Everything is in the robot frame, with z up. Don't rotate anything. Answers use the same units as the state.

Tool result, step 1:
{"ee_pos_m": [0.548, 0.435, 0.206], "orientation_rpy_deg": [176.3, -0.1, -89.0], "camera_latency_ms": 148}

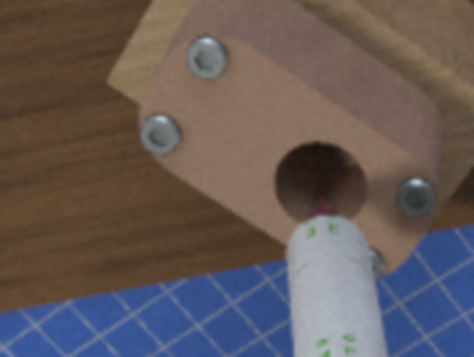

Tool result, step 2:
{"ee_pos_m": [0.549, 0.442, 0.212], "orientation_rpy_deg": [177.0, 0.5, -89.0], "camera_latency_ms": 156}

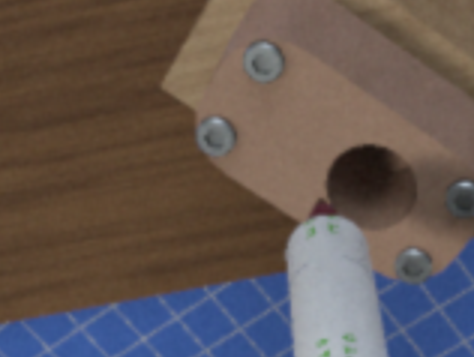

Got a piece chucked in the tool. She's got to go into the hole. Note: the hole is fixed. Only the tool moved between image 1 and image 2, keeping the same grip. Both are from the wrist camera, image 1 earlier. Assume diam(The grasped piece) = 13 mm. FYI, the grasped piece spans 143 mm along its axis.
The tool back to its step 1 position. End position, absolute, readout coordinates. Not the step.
[0.548, 0.435, 0.206]

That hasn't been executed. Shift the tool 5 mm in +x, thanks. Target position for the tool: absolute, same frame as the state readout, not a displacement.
[0.554, 0.442, 0.212]
